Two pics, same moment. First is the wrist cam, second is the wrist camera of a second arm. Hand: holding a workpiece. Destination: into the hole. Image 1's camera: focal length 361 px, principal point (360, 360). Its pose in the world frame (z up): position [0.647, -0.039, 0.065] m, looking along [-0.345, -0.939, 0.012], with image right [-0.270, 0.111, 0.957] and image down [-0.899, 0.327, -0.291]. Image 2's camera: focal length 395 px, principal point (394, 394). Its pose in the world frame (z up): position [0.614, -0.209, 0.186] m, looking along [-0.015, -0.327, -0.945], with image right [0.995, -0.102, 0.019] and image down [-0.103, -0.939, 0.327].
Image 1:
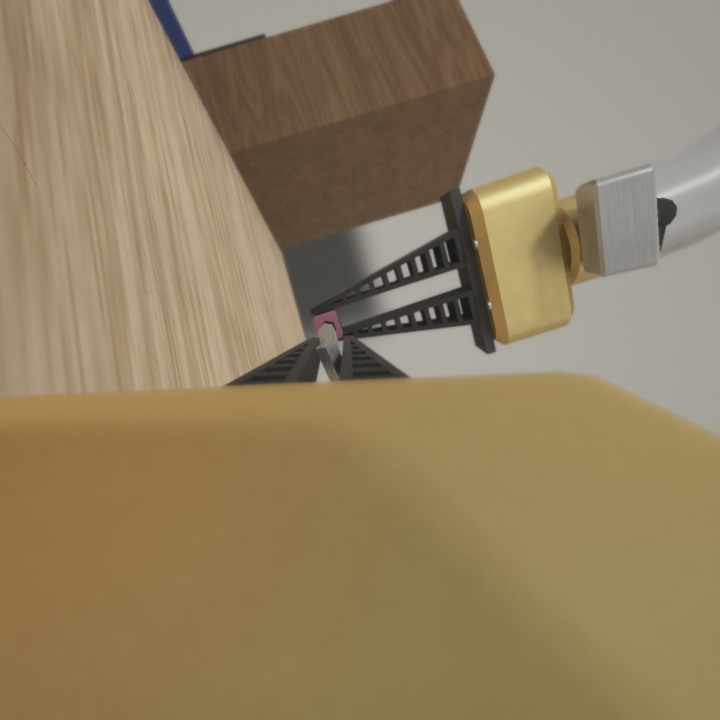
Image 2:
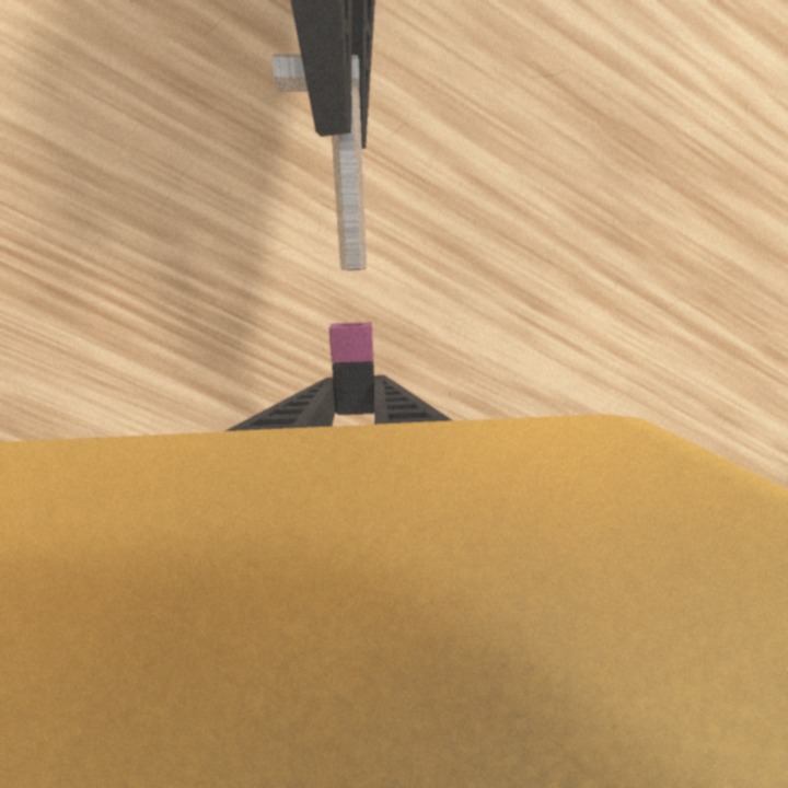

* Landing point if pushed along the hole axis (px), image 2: (356, 324)
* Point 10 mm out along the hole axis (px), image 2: (349, 293)
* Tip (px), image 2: (353, 270)
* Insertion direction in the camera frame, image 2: [0.03, 0.95, 0.30]
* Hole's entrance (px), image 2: (351, 324)
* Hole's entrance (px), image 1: (328, 328)
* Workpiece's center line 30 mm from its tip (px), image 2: (347, 161)
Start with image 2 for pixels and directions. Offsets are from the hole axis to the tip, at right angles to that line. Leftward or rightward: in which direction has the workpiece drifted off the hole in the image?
Rightward
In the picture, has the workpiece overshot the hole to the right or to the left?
It has overshot to the right.
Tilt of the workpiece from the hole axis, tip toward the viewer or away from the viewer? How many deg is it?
Away, 3°
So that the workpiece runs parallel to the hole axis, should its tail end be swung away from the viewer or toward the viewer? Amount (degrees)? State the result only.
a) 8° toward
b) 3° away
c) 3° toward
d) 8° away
b
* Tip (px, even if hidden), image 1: (327, 330)
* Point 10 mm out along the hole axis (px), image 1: (327, 331)
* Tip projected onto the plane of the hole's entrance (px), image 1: (327, 324)
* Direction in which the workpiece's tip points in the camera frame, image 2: [0.02, 0.94, 0.35]
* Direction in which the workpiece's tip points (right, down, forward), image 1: [-0.11, -0.25, 0.96]
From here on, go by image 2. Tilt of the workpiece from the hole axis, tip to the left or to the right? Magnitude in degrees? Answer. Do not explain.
0°
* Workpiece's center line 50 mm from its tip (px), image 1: (329, 354)
